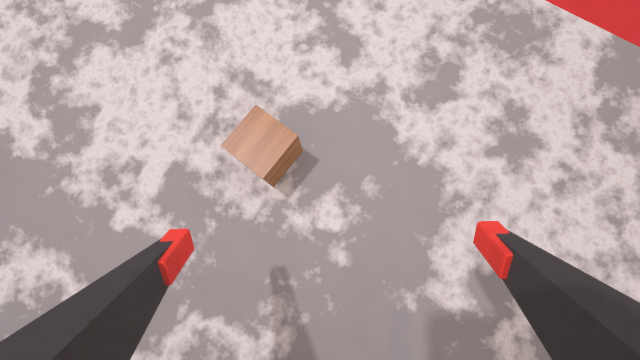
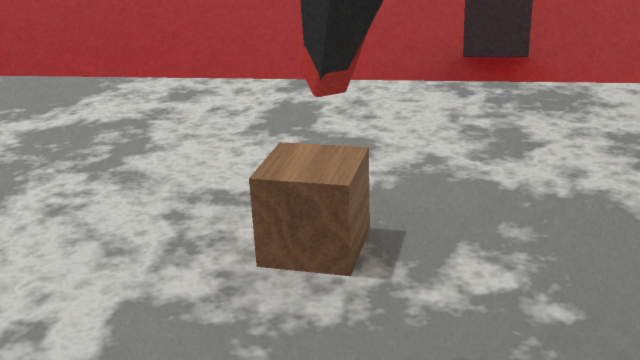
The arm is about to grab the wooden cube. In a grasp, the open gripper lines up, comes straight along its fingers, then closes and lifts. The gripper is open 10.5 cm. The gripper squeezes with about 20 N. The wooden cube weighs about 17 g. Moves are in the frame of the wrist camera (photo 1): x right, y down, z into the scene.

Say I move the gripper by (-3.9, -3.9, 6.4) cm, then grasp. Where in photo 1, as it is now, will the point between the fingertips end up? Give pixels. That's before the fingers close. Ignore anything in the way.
(261, 149)

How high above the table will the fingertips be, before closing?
1.9 cm

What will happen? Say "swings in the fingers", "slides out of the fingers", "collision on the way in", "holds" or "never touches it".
holds

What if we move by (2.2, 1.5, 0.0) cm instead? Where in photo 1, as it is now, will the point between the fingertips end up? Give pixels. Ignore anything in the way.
(389, 275)

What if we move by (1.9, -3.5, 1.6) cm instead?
(374, 146)

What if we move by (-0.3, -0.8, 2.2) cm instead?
(322, 209)

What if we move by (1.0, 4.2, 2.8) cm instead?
(350, 314)

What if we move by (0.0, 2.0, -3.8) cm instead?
(337, 346)

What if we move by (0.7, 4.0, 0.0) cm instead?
(350, 343)

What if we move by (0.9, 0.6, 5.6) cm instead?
(342, 228)

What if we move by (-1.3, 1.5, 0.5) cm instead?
(296, 271)
